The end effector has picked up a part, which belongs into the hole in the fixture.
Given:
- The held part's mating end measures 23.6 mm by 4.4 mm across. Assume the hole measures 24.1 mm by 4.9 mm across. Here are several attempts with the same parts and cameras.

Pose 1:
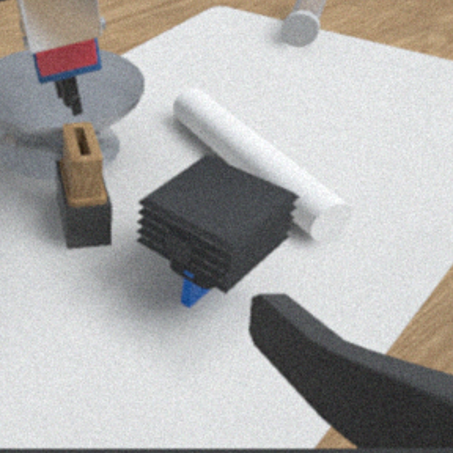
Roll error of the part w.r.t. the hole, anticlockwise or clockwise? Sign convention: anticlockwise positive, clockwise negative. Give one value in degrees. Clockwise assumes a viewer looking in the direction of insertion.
13
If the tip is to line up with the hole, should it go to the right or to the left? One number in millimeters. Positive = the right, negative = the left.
5.3
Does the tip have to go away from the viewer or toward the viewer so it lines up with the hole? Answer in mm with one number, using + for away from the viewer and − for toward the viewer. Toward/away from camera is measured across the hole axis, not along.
-6.3

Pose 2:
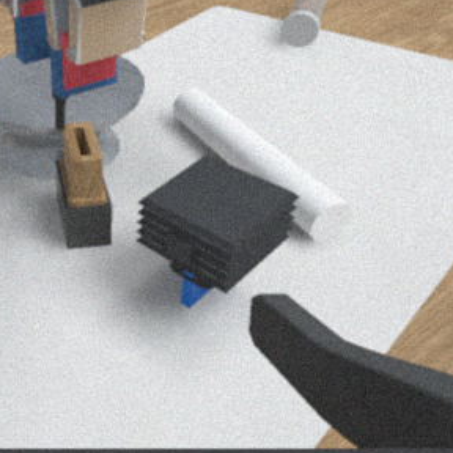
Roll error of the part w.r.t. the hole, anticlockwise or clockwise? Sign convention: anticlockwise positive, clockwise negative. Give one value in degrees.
-6
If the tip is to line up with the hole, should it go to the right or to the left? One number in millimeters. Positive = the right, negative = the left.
9.9
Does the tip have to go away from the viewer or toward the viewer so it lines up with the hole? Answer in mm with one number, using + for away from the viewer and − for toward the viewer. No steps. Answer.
-6.9
